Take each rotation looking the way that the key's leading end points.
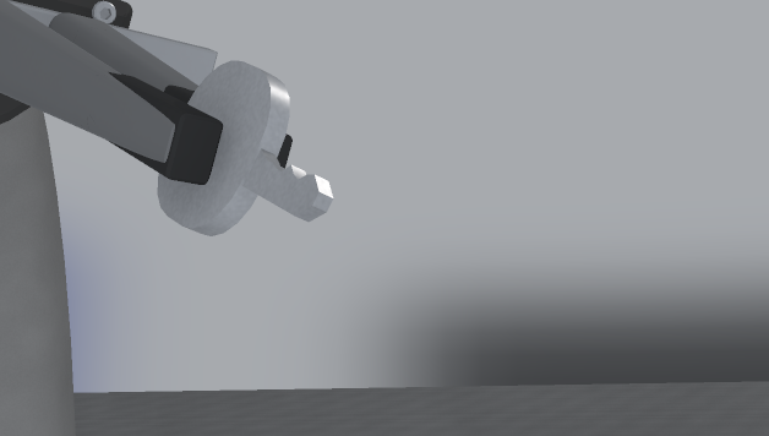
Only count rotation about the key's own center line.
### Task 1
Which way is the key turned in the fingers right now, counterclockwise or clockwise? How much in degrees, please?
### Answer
12 deg counterclockwise

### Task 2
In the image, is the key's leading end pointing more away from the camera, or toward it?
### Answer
Toward
